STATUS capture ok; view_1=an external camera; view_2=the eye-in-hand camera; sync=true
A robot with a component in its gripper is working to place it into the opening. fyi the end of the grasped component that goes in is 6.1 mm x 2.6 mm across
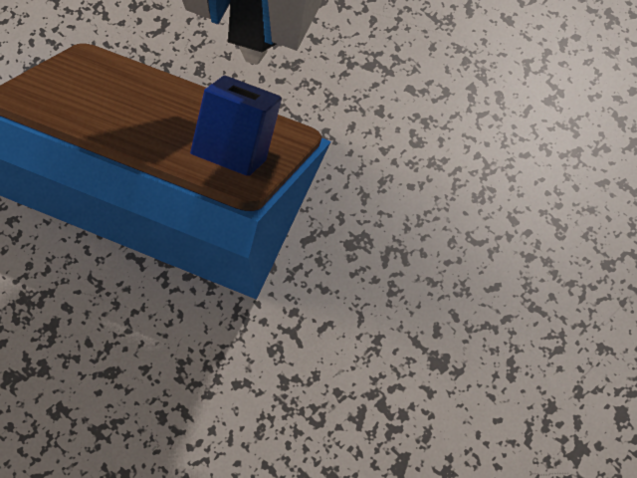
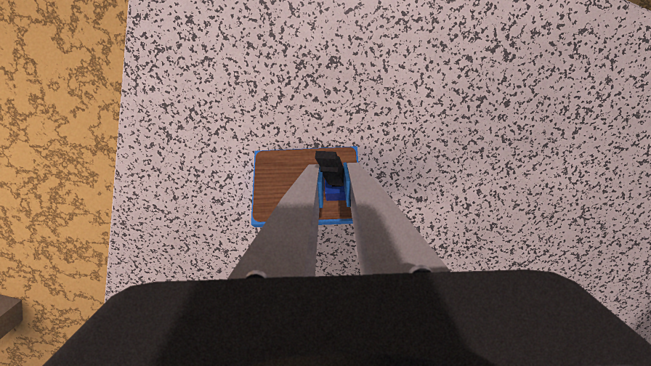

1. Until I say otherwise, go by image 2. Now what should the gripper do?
Swing the component's tail end 8° right and 3° away from the camera, pivoting on its tip. Turn it 9° counterclockwise, as seen from its tail end. Move the component 0.7 mm left and 1.1 mm away from the camera. Then slide it straight in.

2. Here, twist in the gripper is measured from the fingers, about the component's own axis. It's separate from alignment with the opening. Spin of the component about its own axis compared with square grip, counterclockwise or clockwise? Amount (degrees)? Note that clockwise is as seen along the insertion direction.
clockwise, 9°
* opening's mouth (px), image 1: (244, 92)
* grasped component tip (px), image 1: (252, 62)
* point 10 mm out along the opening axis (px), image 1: (253, 55)
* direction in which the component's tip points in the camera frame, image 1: [-0.10, 0.87, 0.49]
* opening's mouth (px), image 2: (337, 183)
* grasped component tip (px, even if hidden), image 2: (338, 180)
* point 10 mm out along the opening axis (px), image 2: (337, 178)
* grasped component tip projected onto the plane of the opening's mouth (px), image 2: (338, 185)
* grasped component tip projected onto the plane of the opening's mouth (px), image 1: (244, 94)
